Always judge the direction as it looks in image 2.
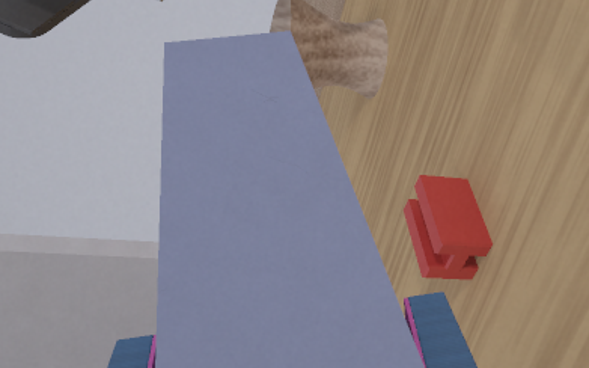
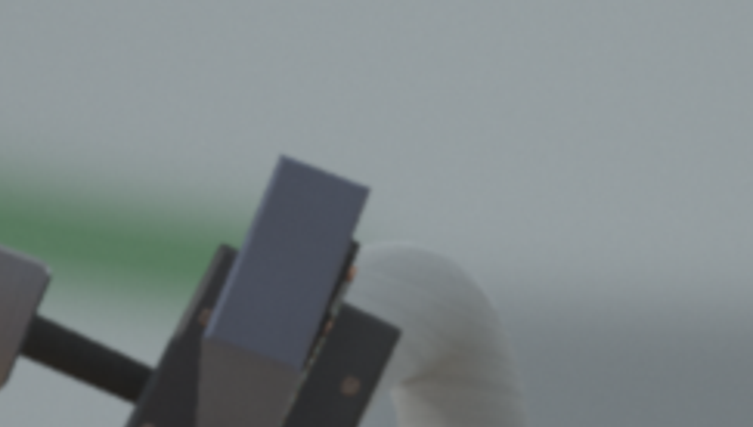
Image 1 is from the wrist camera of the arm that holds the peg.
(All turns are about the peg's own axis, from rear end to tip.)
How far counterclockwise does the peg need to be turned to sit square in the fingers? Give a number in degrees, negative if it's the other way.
-5
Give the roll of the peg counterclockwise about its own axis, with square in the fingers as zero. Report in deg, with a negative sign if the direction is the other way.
+5
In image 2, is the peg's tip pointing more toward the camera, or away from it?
toward
